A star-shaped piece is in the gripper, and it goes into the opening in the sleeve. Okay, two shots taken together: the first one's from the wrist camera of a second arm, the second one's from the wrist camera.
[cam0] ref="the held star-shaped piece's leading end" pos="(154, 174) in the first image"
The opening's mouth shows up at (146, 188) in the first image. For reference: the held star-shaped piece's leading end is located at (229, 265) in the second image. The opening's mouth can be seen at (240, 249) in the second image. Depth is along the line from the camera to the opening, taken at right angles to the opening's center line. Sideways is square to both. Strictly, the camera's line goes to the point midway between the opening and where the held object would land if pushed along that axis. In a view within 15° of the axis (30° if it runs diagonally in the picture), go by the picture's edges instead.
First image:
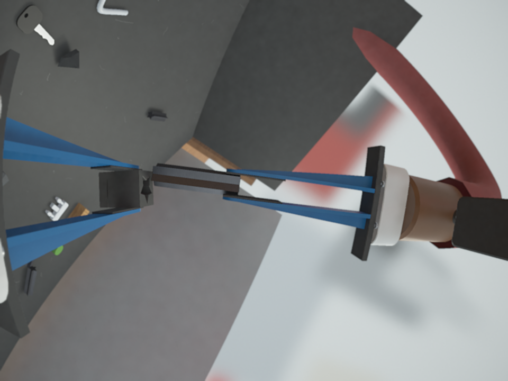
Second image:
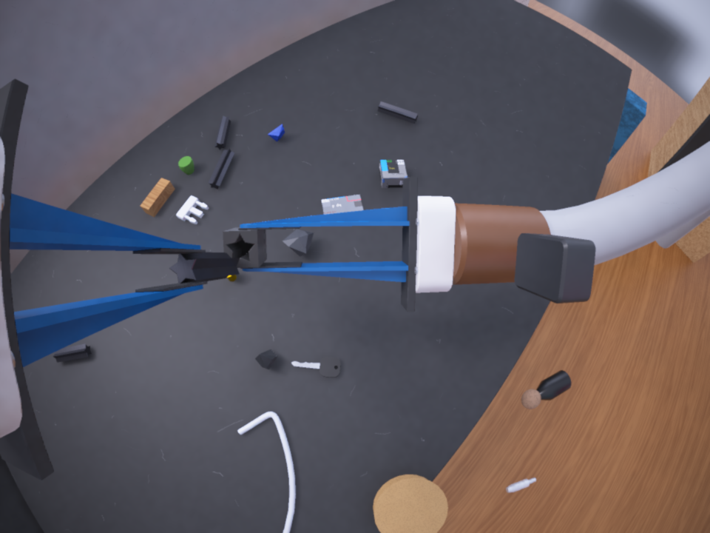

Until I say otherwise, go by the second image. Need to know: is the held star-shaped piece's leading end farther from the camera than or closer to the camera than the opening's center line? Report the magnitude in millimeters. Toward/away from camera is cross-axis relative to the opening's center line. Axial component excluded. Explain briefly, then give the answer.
The second image: leading end at (229, 265), opening at (240, 249)
The first image: leading end at (154, 174), opening at (146, 188)
Let g be the gap along the axis, d the offset away from the second image's camera, and s the offset downward in the second image
s ≈ 5.5 mm
In the second image it looks 11.8 mm out along the axis: 0.28 g + 0.96 d - 0.04 s = 11.8
In the first image it looks 6.2 mm out along the axis: 0.91 g + 0.36 d - 0.2 s = 6.2
Solving: g = 3.5 mm, d = 11.5 mm
So: Farther, 11.5 mm
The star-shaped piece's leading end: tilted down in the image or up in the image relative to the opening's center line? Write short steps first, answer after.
Leading end at (229, 265)
50 mm back along its center line: (196, 268)
If it were straight, that would be at (205, 282)
The difference has a component of 17.4 px up in the image
At about 1.84 px/mm, that's 17.4 / 1.84 = 9.5 mm
Its back end leans asin(9.5 / 50) = 11° that way, so its leading end points down in the image
So: Down
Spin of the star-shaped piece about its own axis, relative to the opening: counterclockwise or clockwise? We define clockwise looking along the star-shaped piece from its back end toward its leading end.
Counterclockwise
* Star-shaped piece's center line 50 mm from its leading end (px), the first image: (220, 182)
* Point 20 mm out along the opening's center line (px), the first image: (172, 187)
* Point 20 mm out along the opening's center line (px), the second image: (232, 253)
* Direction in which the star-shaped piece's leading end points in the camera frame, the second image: [0.02, -0.03, 1.00]
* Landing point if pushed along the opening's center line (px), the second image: (231, 264)
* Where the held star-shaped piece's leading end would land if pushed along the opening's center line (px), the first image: (150, 174)
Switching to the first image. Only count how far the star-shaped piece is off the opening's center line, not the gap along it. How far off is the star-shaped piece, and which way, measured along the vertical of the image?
10.2 mm toward the top
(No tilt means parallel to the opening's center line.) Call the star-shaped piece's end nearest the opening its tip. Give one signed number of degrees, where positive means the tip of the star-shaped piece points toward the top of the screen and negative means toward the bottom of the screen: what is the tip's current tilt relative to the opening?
9
